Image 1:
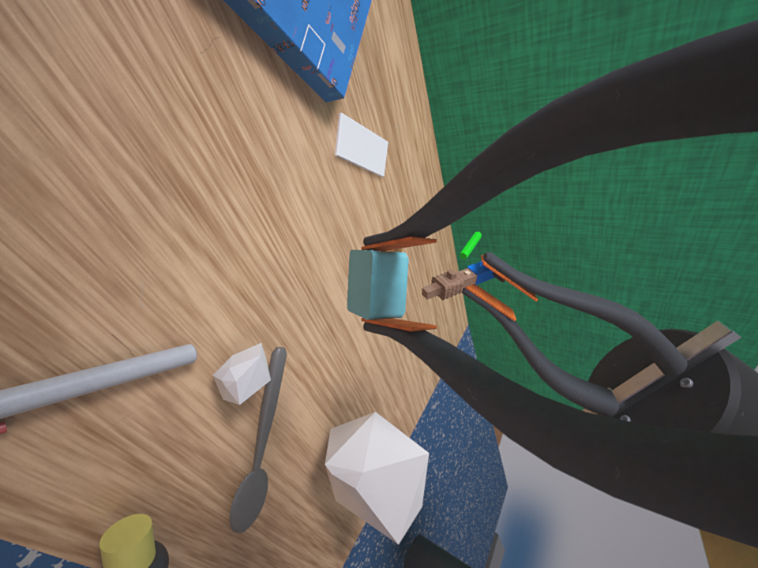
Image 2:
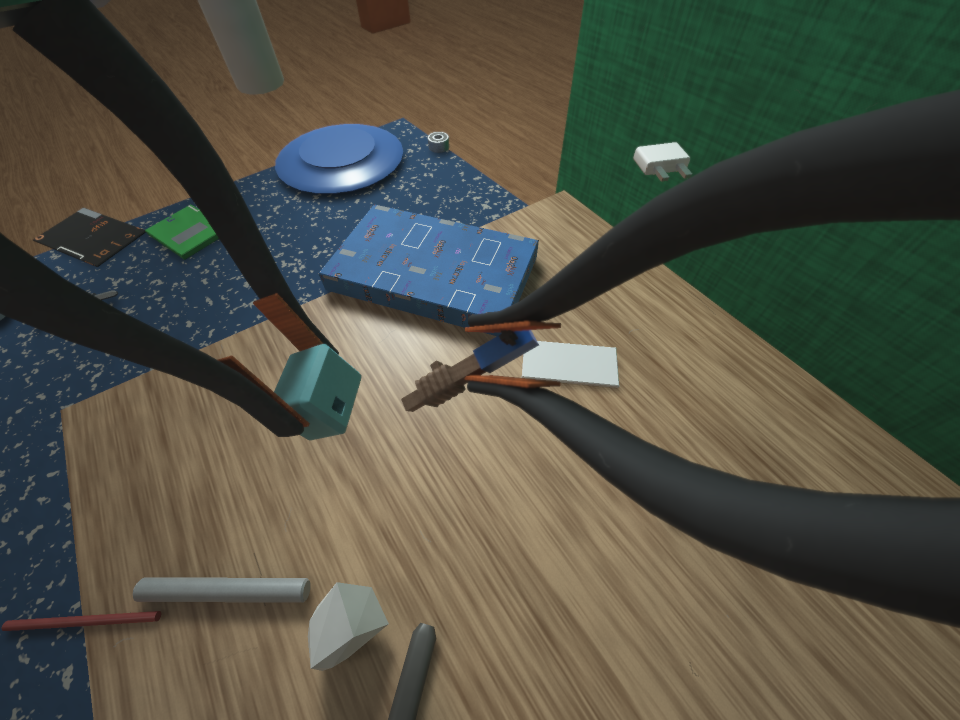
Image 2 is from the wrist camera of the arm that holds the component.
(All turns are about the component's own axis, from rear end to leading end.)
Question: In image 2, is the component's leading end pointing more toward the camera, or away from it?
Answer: away
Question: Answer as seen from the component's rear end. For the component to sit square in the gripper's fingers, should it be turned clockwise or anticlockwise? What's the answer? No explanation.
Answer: anticlockwise
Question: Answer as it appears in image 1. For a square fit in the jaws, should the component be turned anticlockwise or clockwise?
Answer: clockwise
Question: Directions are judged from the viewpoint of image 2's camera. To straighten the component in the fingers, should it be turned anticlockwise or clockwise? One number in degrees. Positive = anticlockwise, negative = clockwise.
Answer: 13
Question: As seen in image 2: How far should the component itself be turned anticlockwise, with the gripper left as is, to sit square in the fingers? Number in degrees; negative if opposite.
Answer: 13
